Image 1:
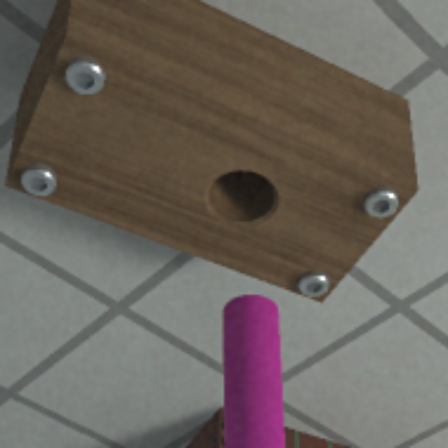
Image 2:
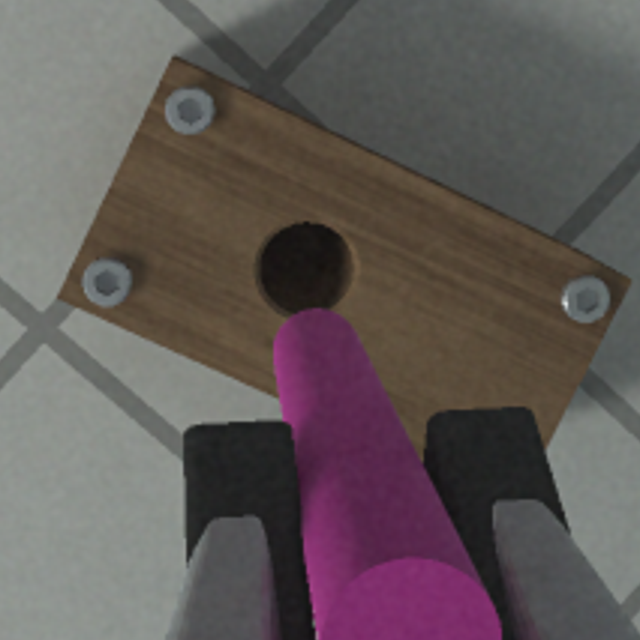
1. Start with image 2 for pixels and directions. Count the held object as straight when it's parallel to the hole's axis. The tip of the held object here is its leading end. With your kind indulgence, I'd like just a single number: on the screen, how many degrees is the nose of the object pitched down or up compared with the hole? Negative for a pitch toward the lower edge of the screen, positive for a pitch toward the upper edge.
-2°
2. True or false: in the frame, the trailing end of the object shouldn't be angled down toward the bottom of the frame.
False
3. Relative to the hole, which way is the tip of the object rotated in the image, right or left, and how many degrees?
Right, 2 degrees
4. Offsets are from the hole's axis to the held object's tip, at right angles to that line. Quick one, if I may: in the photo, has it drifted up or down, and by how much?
Down, 3.9 mm
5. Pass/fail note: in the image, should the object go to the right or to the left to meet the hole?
To the right
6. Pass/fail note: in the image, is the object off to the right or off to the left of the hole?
Off to the left
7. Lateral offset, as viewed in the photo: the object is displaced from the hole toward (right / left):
Left
